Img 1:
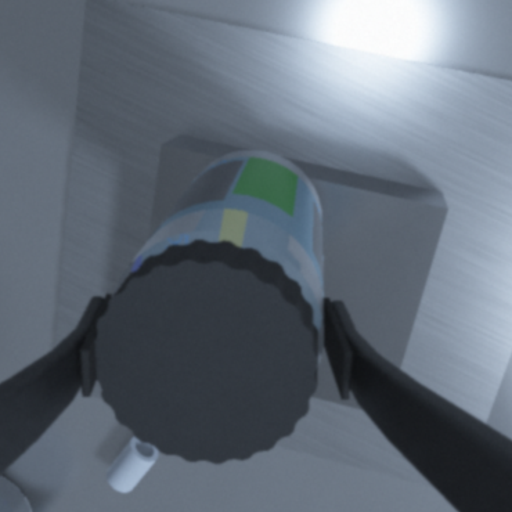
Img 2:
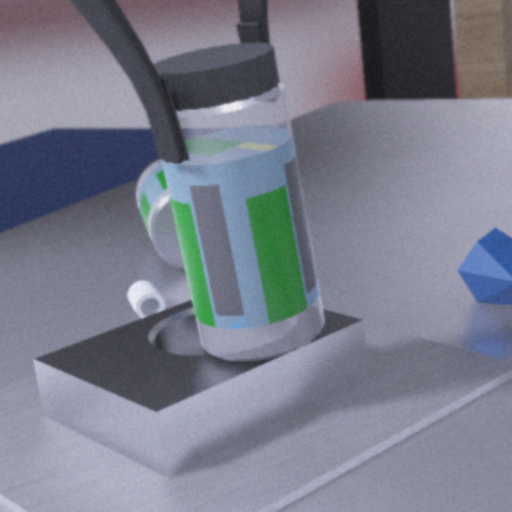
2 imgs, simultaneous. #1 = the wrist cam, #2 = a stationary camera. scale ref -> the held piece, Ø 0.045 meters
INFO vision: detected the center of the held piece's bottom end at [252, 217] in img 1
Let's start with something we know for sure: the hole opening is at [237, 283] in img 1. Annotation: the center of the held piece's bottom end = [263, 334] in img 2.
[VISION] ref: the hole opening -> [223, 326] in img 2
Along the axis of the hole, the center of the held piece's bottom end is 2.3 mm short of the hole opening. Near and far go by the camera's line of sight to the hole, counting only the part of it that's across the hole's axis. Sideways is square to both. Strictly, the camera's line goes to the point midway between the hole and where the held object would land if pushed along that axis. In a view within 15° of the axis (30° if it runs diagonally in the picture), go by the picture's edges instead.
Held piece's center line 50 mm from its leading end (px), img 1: [235, 270]
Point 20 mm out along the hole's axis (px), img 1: [225, 305]
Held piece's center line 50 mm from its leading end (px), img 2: [238, 204]
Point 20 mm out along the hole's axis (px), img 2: [216, 276]
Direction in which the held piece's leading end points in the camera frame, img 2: [0.17, 0.93, 0.32]
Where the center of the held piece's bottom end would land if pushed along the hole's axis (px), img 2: [264, 340]
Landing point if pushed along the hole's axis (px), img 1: [254, 215]
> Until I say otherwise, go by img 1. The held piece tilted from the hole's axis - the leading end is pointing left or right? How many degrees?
Left, 5 degrees
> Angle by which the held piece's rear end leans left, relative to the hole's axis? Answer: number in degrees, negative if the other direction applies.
-5
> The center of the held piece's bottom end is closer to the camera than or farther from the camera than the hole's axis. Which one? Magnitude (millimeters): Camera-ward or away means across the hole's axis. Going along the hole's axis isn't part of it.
Closer, 24.1 mm
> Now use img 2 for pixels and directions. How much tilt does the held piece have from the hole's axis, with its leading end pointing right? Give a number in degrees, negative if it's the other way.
4
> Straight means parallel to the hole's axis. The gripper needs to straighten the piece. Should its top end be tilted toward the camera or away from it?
away
